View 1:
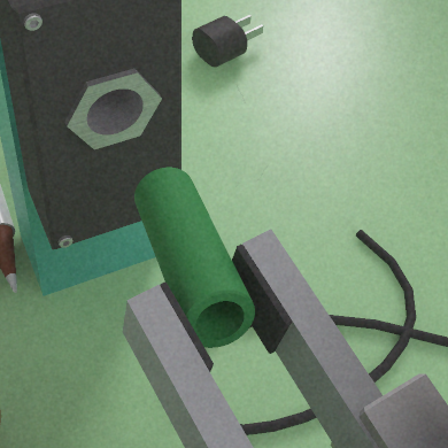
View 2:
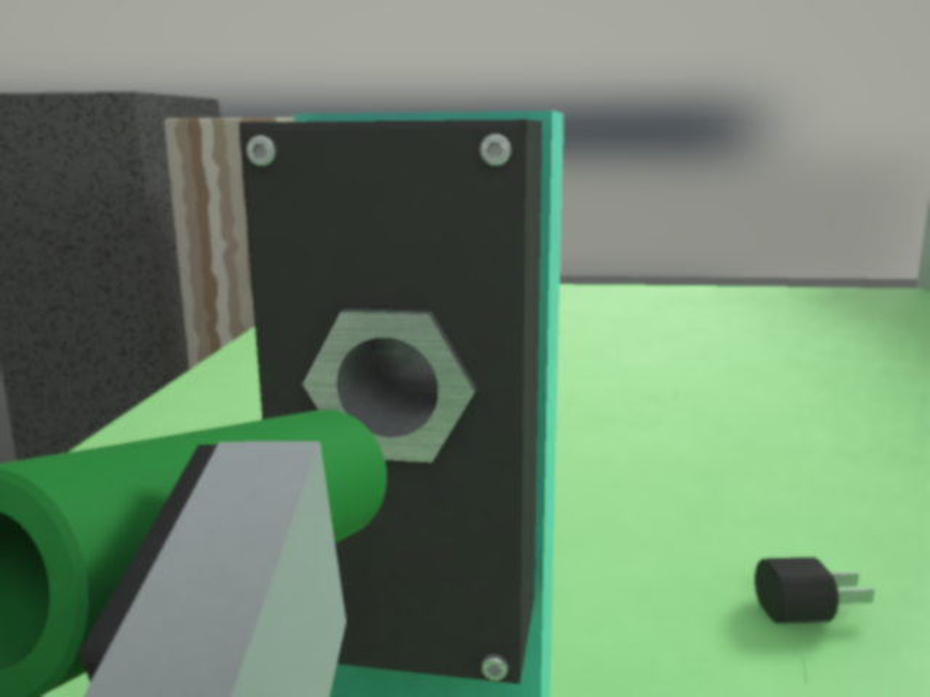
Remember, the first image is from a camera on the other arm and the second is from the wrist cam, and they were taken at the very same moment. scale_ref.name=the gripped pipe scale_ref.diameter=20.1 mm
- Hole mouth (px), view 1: (115, 112)
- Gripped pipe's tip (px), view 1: (164, 193)
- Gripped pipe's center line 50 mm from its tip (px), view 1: (207, 292)
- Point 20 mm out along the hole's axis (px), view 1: (135, 149)
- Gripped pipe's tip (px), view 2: (327, 473)
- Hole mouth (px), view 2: (386, 388)
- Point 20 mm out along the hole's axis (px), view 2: (357, 421)
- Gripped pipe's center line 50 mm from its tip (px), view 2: (89, 553)
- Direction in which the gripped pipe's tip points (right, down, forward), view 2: [0.30, -0.01, 0.95]
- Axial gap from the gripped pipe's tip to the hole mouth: 41.6 mm
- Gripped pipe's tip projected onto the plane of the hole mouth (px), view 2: (395, 391)
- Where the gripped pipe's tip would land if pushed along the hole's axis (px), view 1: (120, 112)

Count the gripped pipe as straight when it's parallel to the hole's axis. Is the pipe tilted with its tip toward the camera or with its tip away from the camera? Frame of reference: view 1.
It's tilted 16° with its tip away from the camera.

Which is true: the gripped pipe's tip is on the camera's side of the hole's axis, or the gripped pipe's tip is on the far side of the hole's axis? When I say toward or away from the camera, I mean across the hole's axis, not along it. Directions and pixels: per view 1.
Far side

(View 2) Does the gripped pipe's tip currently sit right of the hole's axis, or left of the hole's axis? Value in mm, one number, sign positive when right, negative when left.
+1.8

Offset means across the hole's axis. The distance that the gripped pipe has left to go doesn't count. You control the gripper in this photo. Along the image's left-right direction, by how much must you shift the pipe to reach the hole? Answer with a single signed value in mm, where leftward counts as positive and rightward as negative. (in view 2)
+1.8 mm
